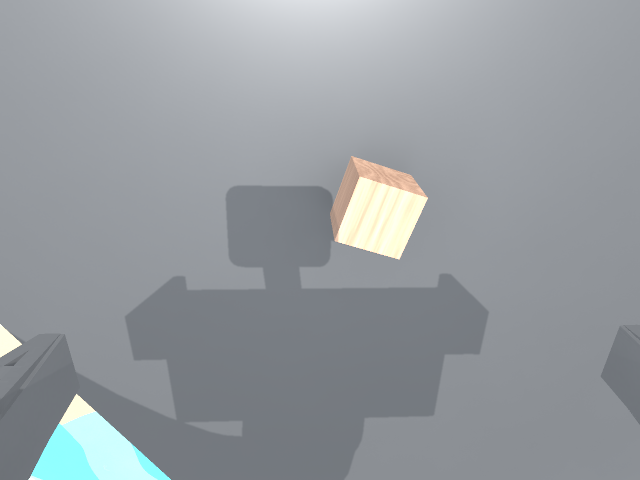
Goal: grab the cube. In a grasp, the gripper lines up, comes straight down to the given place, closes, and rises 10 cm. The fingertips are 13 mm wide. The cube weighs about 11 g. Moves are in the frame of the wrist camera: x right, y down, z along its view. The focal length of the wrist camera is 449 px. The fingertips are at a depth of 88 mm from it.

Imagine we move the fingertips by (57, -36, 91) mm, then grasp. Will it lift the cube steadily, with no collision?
No

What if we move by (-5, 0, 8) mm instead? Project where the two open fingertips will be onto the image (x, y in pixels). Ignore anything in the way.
(73, 350) and (563, 341)

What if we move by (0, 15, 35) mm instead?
(144, 381) and (529, 374)
